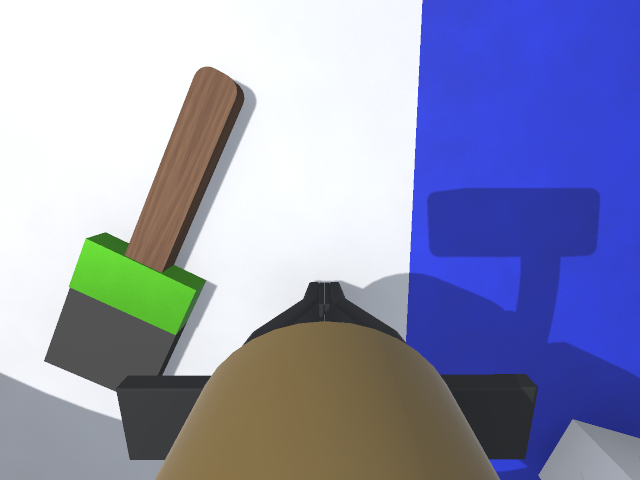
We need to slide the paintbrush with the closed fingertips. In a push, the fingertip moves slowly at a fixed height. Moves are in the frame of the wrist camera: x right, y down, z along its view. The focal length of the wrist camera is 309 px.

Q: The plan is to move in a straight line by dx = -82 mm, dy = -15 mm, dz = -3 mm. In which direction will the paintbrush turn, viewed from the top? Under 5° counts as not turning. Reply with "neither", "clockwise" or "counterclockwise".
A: neither
